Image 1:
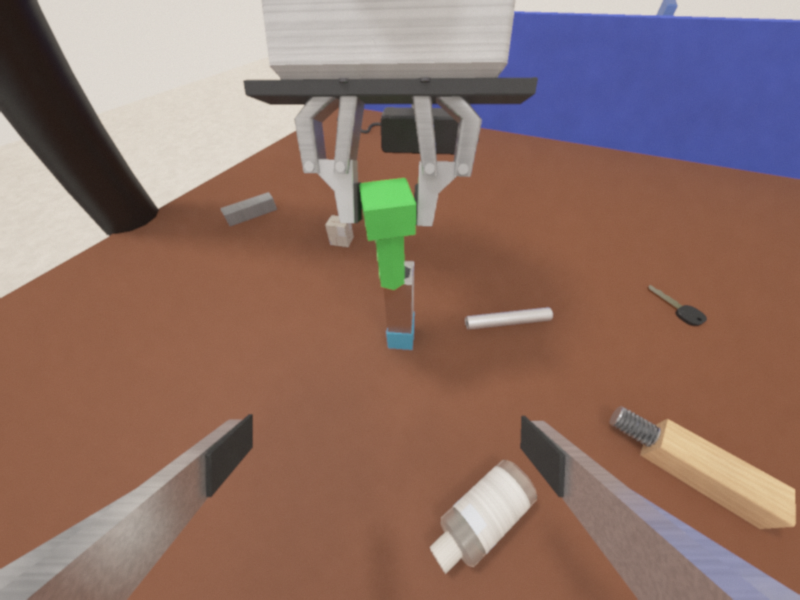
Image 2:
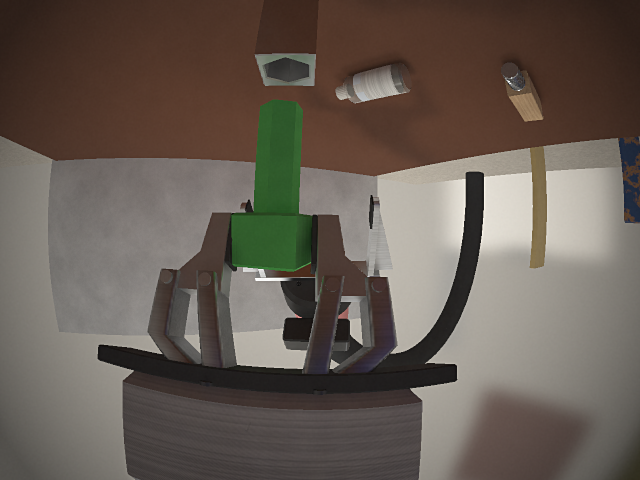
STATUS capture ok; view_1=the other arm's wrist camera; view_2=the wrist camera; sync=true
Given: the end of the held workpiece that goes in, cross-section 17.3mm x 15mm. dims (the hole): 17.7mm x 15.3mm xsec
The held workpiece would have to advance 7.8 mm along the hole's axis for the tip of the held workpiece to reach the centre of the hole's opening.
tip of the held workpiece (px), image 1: (391, 280)
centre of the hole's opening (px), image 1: (398, 271)
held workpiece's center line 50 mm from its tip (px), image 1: (387, 212)
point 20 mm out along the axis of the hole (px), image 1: (398, 249)
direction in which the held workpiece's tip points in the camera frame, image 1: [0.03, 0.65, 0.76]
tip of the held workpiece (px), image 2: (281, 108)
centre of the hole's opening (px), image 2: (287, 71)
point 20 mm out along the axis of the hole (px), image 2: (283, 121)
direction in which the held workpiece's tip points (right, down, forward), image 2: [0.03, -1.00, -0.06]
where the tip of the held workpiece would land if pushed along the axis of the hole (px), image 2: (283, 91)
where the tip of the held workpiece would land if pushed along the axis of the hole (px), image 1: (392, 288)
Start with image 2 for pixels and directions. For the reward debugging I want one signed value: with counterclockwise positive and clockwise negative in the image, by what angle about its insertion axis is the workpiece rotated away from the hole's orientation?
16°
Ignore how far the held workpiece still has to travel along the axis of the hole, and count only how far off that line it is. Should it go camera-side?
Yes.
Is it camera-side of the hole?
No.
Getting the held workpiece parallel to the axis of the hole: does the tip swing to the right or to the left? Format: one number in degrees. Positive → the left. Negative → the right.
0
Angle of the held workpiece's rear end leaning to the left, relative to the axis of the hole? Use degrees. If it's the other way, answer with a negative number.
0
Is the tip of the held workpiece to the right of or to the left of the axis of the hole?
left
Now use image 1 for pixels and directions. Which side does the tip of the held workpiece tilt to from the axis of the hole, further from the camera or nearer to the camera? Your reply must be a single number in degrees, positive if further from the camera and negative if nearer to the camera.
0
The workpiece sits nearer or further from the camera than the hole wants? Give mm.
Nearer, 15.2 mm.
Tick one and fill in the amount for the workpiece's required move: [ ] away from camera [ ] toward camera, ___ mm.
Away from camera, 15.2 mm
